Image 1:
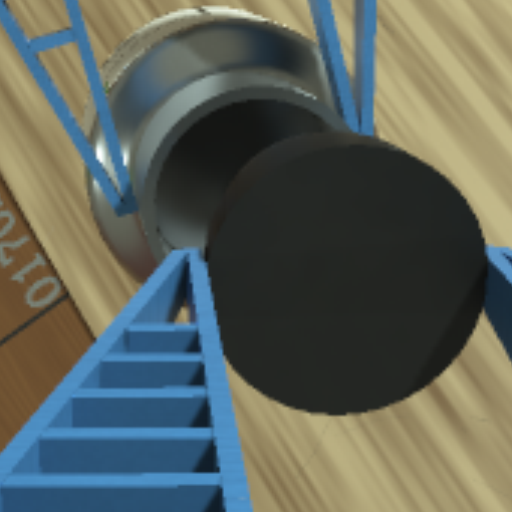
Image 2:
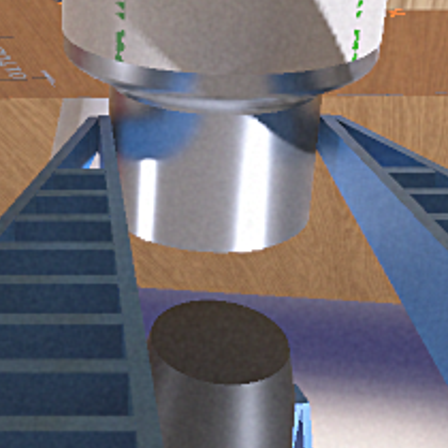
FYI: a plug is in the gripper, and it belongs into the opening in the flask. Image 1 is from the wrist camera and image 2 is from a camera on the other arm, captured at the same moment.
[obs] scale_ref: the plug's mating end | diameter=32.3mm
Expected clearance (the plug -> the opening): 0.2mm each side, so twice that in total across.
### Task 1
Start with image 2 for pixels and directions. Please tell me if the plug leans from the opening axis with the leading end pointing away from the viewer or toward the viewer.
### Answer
toward
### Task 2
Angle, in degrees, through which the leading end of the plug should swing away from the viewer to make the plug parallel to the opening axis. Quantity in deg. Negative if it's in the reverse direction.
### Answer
+4
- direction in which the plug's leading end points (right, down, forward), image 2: [0.02, -0.88, -0.48]
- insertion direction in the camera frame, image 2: [-0.01, -0.91, -0.41]
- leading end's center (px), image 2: (219, 339)
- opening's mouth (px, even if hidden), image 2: (206, 205)
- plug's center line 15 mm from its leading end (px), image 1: (334, 264)
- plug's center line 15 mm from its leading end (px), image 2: (211, 399)
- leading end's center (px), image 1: (314, 230)
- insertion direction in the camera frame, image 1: [-0.05, -0.29, 0.95]
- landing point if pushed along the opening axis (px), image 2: (229, 206)
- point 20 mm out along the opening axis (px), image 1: (278, 231)
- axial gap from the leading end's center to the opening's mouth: 28.7 mm
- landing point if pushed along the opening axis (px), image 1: (281, 192)
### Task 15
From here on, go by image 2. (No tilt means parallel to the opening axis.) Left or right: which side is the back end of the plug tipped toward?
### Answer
Left
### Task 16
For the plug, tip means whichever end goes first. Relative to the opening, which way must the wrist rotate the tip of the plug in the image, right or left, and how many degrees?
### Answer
Left, 2 degrees
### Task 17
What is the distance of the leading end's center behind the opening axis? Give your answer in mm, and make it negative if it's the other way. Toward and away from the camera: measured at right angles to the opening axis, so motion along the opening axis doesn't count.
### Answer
-0.1
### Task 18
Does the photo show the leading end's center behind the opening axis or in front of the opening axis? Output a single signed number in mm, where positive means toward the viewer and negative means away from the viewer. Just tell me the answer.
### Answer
+0.1
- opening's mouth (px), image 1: (258, 204)
